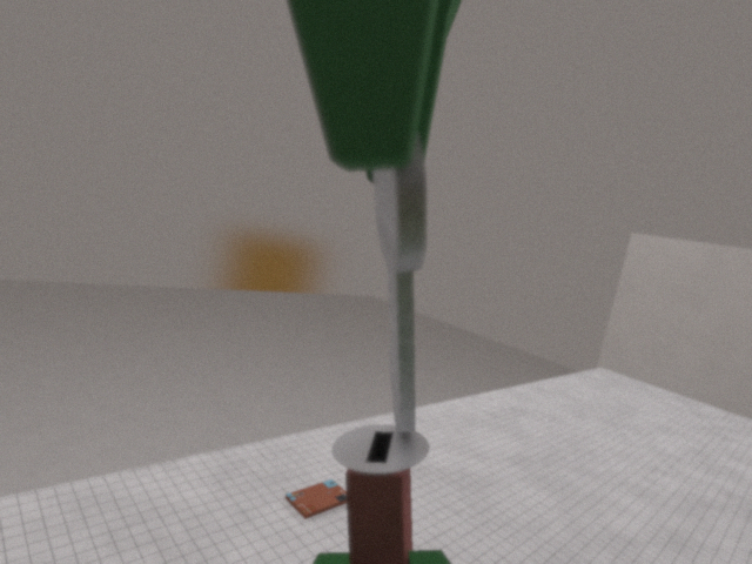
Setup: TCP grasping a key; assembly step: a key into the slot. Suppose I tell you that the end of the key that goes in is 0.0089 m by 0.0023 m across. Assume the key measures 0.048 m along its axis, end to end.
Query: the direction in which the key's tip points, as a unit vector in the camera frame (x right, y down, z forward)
[0.05, 0.90, 0.42]

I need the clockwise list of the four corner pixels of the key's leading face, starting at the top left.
(394, 421), (407, 419), (411, 430), (397, 432)

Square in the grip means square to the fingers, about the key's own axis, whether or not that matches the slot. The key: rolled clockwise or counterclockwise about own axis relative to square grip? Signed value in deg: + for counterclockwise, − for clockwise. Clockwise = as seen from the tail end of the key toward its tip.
16.4

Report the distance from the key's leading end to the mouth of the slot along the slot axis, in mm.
1

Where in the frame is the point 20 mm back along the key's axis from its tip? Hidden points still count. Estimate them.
(399, 320)

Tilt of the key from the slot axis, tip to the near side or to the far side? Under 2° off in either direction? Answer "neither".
far side

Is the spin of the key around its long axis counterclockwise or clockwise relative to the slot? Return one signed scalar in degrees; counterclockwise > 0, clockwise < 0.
16.1

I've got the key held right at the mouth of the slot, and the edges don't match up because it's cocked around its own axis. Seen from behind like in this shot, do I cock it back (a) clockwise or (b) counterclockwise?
a

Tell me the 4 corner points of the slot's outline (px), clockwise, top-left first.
(375, 431), (393, 432), (386, 463), (365, 462)

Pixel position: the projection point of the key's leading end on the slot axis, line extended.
(380, 442)

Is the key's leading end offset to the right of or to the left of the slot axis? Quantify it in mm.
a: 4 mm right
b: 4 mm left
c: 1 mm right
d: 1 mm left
a

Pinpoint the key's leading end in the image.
(402, 425)

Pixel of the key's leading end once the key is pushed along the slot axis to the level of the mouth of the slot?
(402, 429)

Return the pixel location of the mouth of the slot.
(380, 446)

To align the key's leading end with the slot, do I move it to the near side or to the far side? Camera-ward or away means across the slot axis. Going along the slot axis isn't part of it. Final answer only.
near side

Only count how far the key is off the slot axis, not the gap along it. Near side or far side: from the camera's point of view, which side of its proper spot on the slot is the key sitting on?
Far side

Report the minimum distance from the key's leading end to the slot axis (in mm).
7
